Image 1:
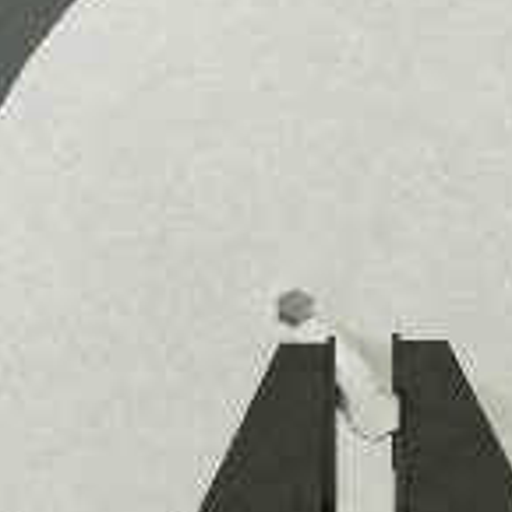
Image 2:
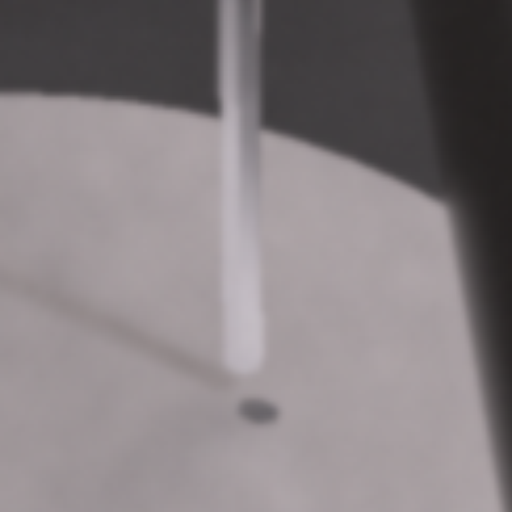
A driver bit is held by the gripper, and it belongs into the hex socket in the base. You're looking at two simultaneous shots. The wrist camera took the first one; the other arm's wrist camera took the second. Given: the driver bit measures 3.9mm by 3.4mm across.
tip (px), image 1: (314, 335)
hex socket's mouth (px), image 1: (295, 308)
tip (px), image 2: (242, 362)
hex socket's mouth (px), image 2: (257, 411)
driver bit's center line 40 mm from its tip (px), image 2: (239, 4)
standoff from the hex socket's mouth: 3.5 mm
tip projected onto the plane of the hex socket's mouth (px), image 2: (239, 394)
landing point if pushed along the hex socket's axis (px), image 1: (315, 328)

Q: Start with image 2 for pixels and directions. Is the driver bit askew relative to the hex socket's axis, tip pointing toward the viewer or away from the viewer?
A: away

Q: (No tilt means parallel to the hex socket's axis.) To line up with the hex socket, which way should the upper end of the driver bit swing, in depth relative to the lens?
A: Away from the lens

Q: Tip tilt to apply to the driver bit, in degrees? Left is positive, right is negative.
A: +6°

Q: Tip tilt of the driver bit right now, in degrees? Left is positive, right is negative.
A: -6°

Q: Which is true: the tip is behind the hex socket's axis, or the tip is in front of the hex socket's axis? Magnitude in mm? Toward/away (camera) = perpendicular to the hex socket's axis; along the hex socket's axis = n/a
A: behind, 2.2 mm

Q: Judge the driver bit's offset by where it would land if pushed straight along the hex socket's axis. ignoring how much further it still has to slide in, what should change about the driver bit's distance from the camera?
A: make it closer
